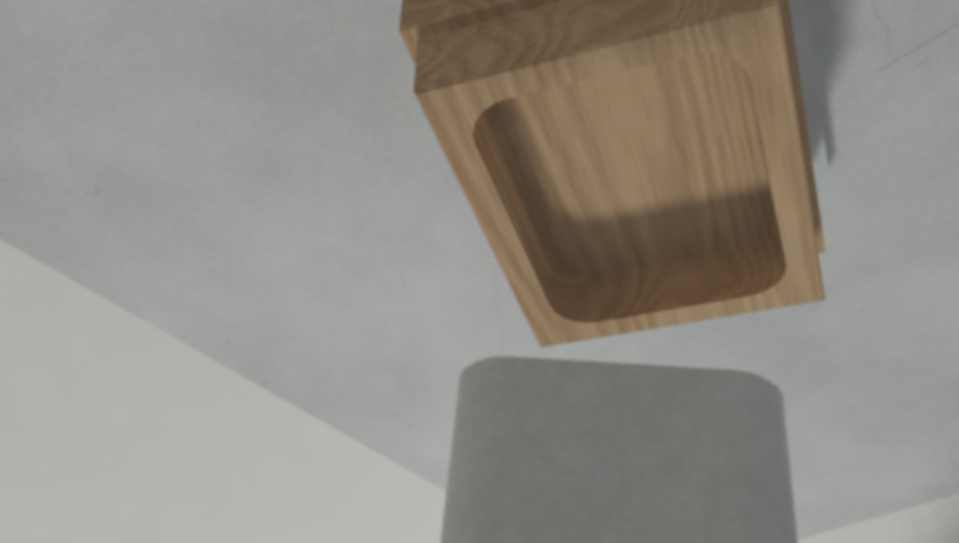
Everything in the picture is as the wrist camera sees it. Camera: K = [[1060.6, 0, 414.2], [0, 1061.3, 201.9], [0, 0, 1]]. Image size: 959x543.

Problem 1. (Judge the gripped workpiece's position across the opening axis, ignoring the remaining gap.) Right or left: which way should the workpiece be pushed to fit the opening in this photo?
It should be pushed to the right.
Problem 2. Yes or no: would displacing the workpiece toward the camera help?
Yes
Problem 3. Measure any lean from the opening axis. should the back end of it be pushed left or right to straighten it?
right
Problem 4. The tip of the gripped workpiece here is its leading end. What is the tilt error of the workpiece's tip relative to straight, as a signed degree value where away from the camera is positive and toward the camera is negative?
-2°
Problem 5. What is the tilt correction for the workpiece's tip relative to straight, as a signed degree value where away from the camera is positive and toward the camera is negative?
+2°
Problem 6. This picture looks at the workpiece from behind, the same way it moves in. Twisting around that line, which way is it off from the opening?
Clockwise.
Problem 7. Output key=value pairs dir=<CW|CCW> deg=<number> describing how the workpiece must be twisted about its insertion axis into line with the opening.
dir=CCW deg=16
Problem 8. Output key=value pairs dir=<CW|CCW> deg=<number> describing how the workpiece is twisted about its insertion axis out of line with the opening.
dir=CW deg=16
